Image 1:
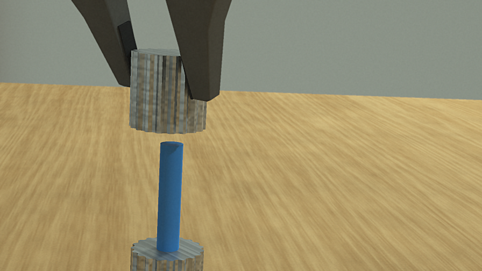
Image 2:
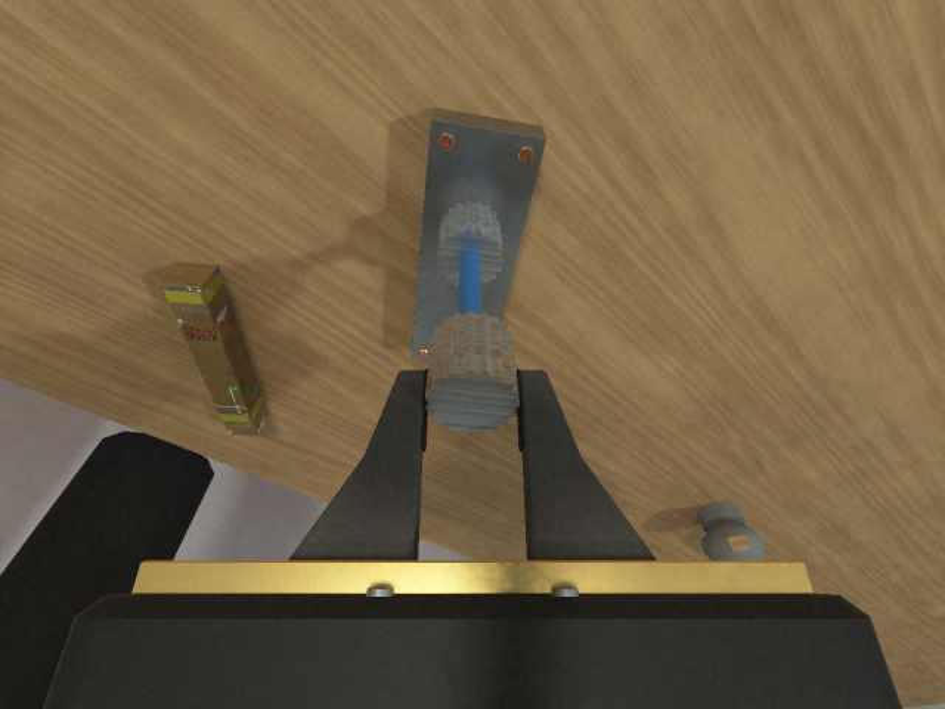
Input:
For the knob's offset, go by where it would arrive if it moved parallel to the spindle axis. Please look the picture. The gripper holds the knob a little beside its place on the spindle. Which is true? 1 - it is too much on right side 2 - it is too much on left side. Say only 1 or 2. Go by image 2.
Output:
1
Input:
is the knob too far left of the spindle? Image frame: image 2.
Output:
no
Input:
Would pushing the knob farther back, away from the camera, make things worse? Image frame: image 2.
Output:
Yes
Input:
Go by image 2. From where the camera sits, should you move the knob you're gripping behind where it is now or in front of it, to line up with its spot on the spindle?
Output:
In front
